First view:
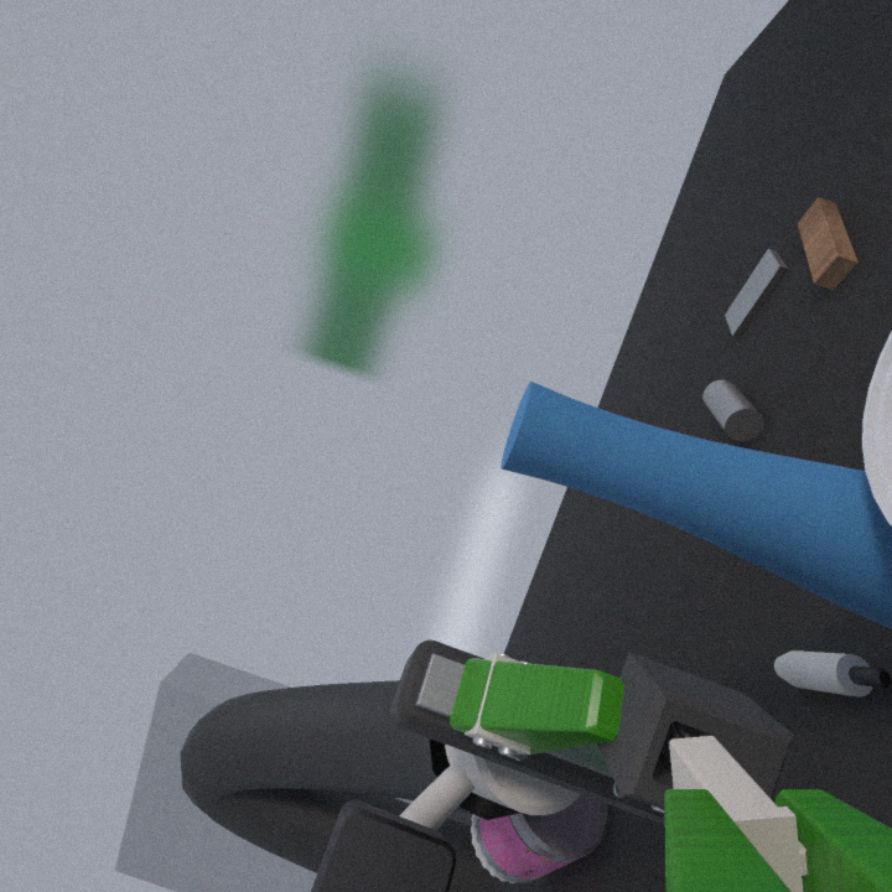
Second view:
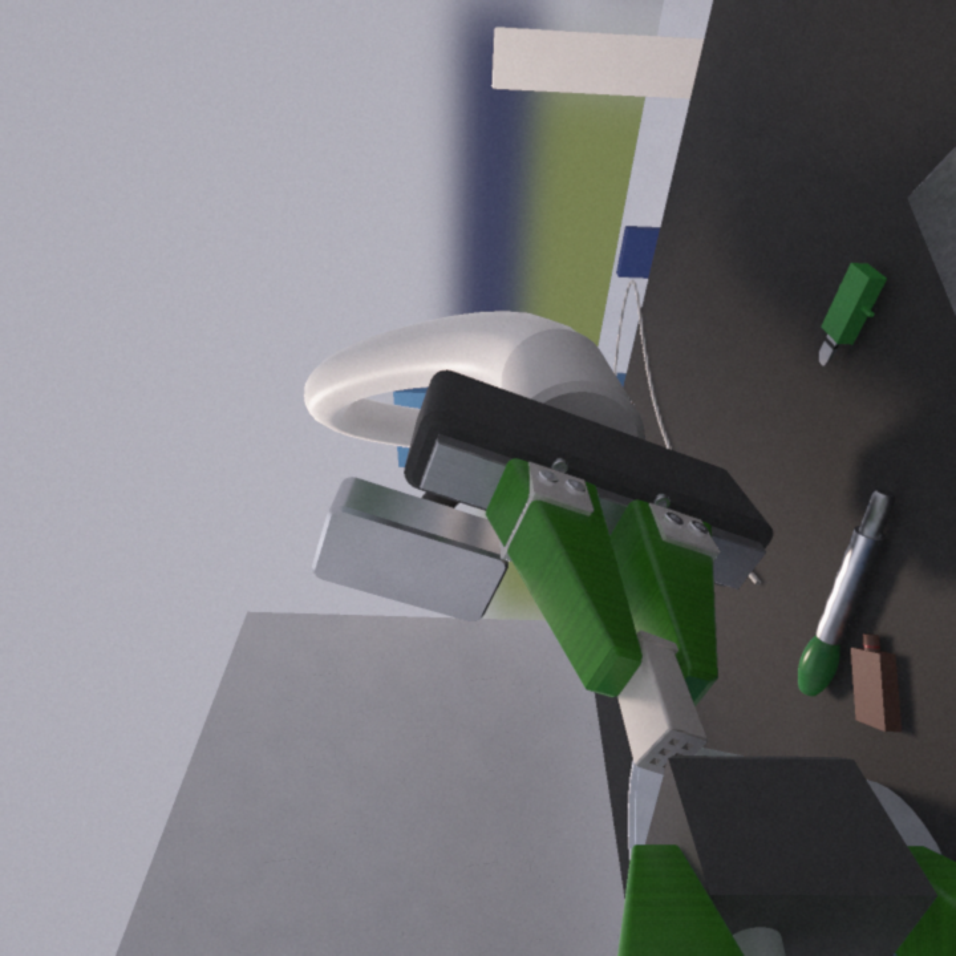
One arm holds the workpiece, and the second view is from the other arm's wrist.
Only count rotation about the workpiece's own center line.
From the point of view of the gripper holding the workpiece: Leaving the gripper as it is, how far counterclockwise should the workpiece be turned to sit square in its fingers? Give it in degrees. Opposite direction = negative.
-5.0

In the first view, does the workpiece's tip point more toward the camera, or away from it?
Away

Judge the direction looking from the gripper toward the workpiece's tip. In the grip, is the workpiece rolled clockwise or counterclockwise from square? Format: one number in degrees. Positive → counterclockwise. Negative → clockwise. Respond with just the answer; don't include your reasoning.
5.0
